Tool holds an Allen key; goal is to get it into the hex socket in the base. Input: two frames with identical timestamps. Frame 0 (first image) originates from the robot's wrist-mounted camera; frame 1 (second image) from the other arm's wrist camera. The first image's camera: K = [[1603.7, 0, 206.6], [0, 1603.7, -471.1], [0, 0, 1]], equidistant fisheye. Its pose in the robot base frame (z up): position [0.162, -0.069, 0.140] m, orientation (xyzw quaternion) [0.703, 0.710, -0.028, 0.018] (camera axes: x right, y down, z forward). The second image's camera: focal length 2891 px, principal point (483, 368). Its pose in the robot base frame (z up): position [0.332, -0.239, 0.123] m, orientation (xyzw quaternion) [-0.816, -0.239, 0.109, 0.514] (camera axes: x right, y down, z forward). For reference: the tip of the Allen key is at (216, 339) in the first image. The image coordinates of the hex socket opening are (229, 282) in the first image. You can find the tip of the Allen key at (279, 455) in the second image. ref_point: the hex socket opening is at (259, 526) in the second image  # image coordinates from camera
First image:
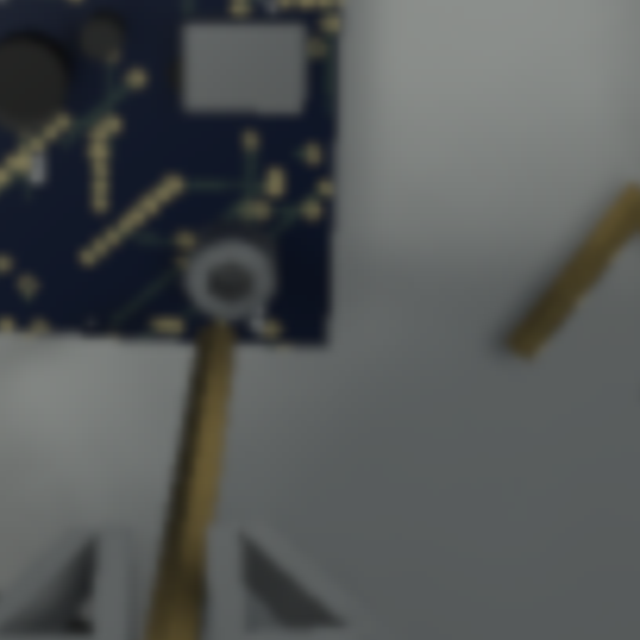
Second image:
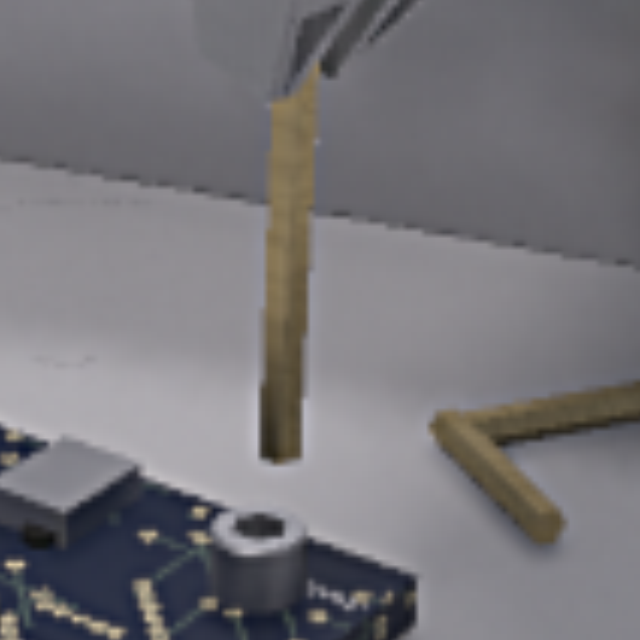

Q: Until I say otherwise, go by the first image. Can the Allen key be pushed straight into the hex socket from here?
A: No. Twist the Allen key 2° clockwise, as seen from its tail end. Move the Allen key 2 mm towards the camera. Then guide it straight in.
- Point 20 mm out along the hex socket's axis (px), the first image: (216, 393)
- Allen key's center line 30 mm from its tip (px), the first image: (187, 541)
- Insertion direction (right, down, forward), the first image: [0.06, 0.02, 1.00]
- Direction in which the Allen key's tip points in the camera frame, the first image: [0.07, 0.01, 1.00]
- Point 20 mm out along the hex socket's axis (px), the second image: (268, 295)
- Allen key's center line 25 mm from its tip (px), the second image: (292, 153)
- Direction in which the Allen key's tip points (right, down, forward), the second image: [-0.07, 0.89, 0.45]
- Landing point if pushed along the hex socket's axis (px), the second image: (276, 538)
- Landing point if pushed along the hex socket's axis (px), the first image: (221, 302)

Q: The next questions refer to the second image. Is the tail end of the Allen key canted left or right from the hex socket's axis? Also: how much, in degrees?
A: 0°

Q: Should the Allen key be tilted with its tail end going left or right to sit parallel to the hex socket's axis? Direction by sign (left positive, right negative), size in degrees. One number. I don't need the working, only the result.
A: 0

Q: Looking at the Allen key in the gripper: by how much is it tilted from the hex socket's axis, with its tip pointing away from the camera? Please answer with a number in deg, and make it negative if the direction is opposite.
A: 0

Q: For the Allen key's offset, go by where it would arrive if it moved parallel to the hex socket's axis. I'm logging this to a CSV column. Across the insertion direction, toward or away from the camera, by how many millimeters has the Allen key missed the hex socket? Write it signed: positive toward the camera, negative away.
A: 2

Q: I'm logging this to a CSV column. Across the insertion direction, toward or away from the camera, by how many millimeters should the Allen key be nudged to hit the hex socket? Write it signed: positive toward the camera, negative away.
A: -2
